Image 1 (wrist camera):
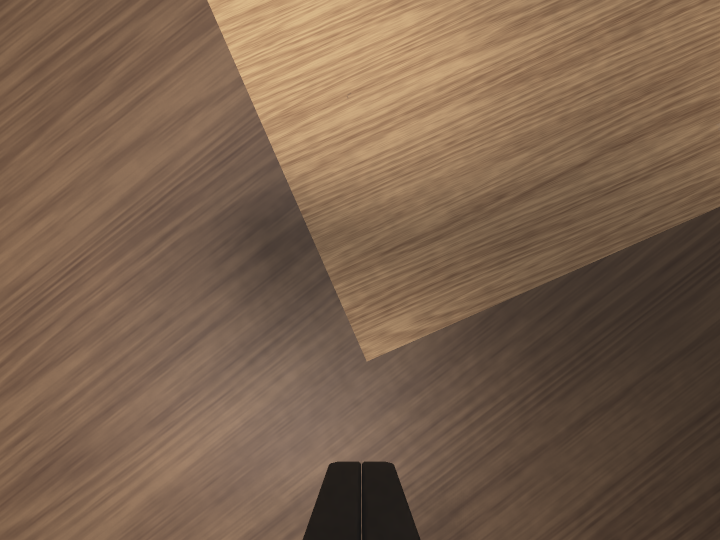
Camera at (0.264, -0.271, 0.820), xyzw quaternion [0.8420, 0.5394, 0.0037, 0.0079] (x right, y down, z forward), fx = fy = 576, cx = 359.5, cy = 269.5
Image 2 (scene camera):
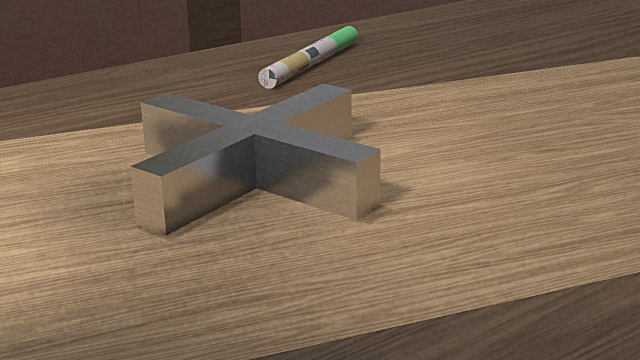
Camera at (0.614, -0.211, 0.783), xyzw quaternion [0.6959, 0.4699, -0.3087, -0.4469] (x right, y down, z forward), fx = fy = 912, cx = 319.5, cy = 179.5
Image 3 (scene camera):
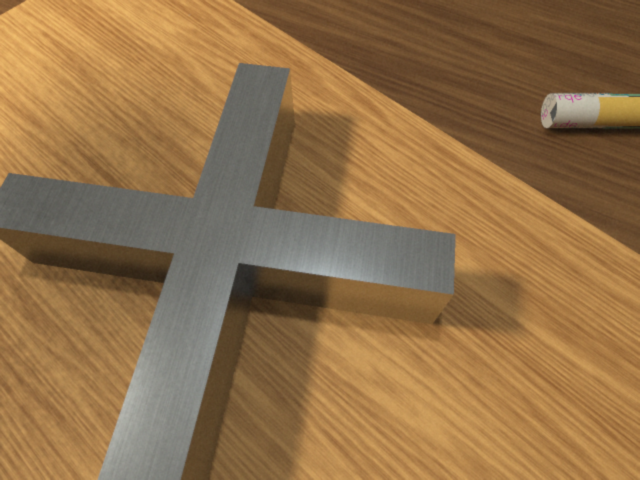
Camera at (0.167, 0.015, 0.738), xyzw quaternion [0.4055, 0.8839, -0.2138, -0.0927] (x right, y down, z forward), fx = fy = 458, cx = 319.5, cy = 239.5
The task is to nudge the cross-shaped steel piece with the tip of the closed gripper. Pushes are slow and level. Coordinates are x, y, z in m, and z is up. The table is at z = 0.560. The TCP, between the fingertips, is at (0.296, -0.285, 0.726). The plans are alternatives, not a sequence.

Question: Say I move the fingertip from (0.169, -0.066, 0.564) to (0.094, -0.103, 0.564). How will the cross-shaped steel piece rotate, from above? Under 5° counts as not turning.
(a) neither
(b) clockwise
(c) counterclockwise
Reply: b

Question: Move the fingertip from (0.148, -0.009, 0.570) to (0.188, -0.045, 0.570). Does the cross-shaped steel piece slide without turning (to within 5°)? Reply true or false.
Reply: false

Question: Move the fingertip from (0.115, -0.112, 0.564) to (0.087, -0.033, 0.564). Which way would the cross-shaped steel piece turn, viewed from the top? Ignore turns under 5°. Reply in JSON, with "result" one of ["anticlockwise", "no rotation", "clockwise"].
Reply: {"result": "clockwise"}

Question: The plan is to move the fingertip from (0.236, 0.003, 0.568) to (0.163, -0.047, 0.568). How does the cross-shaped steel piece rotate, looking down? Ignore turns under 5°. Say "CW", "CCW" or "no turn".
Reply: no turn

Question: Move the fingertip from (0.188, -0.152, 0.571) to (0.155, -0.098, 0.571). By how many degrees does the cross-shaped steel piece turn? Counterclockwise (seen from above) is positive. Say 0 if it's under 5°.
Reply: 0

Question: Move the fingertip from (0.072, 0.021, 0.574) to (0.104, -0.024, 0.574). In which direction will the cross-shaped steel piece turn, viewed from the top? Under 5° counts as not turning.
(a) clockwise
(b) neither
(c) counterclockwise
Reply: b

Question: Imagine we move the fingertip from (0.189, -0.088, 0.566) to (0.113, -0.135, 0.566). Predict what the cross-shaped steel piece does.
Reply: It slides, and turns clockwise by about 40° (seen from above).

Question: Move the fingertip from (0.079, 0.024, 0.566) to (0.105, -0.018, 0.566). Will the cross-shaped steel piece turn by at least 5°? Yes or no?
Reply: No

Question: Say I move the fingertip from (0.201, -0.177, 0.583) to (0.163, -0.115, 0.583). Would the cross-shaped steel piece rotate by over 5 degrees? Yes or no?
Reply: No

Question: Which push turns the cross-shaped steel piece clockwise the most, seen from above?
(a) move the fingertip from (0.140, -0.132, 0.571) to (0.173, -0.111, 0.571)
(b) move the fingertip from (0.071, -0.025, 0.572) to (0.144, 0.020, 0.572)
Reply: (b)

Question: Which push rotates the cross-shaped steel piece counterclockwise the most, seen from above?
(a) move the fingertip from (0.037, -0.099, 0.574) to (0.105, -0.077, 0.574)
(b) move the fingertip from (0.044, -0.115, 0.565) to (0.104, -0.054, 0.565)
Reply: (a)
